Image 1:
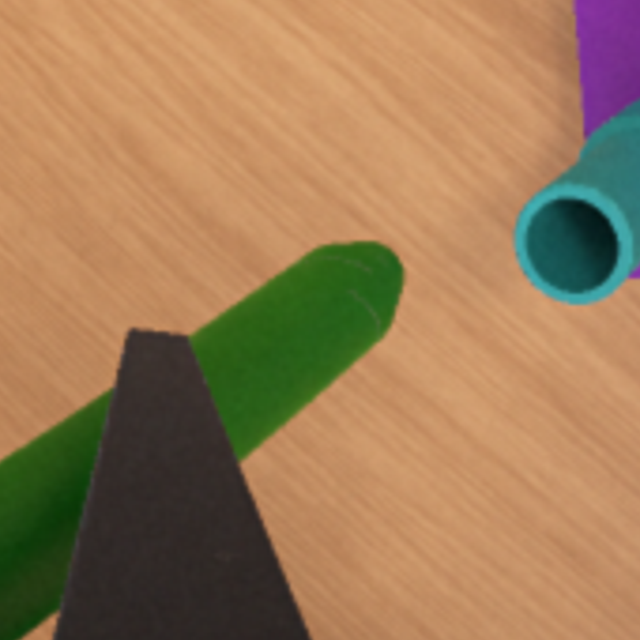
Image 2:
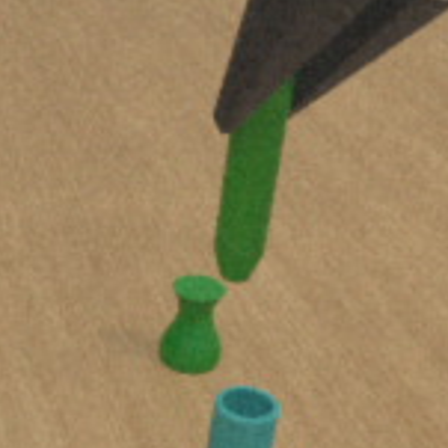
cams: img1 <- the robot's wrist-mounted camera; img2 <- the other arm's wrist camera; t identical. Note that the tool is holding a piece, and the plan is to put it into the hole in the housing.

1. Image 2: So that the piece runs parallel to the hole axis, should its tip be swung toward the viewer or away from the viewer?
toward

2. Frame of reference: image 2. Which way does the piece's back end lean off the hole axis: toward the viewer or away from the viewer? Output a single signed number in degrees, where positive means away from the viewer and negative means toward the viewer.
-3

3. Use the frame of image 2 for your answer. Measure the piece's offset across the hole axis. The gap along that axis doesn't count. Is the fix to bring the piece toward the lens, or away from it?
Toward the lens, 11.1 mm.

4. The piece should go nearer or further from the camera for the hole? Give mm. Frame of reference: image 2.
Nearer, 11.1 mm.

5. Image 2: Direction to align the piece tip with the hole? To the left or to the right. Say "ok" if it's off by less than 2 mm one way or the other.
right

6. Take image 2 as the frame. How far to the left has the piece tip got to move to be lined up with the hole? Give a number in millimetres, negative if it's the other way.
-8.8

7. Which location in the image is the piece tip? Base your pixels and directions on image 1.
(374, 272)

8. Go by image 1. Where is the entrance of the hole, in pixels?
(571, 245)

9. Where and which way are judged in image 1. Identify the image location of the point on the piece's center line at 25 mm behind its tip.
(260, 363)

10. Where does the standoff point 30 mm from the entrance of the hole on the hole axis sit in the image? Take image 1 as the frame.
(480, 328)

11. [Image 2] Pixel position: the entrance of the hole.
(247, 403)

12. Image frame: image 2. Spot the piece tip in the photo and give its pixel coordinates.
(234, 274)

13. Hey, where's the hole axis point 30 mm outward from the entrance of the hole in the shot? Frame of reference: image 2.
(267, 300)

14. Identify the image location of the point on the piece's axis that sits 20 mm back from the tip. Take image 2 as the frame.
(246, 202)

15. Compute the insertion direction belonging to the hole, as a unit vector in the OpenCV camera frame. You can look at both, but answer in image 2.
[-0.05, 0.80, 0.60]

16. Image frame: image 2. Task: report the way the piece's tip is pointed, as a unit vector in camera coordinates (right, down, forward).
[-0.03, 0.76, 0.64]

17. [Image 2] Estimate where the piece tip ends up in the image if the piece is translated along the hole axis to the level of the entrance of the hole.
(217, 374)

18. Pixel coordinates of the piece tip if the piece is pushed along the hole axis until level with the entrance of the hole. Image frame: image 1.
(478, 201)
